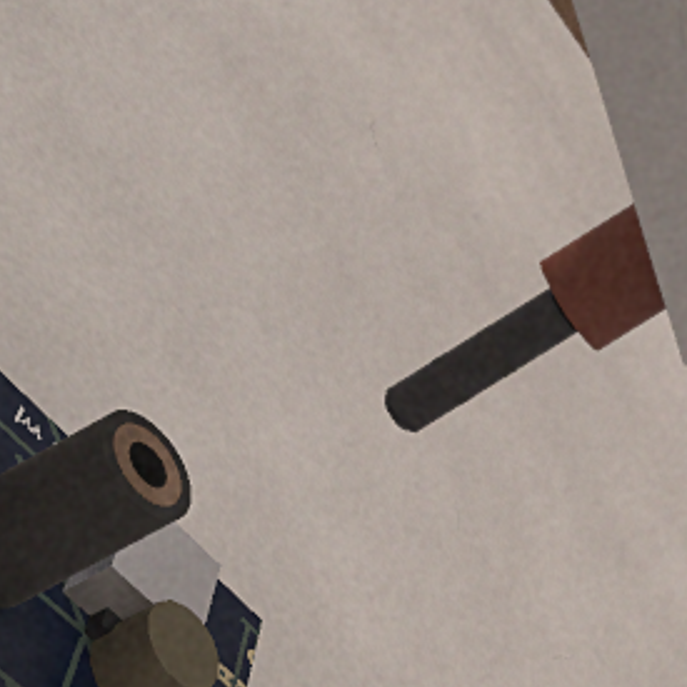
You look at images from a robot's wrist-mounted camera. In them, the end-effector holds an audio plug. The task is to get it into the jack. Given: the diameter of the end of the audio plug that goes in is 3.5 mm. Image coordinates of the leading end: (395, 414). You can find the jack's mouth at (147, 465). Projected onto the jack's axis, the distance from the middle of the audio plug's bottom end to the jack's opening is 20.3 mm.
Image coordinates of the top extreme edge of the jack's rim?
(133, 442)

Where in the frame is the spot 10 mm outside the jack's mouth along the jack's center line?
(260, 403)

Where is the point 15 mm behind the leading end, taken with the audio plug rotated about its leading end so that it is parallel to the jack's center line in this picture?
(584, 314)

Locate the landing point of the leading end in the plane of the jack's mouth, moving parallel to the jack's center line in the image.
(153, 543)

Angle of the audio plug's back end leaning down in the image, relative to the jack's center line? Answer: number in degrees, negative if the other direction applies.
-4

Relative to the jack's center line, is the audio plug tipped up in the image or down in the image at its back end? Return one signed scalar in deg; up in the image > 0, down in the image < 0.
4

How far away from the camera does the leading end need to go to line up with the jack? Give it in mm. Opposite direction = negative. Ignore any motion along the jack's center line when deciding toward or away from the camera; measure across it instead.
4.8

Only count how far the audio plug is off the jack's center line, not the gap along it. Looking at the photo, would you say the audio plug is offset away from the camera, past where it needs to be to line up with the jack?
No

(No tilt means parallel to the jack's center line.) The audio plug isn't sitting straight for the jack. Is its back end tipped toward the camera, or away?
Away

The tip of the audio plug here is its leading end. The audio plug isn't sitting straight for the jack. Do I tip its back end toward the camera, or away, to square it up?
Toward
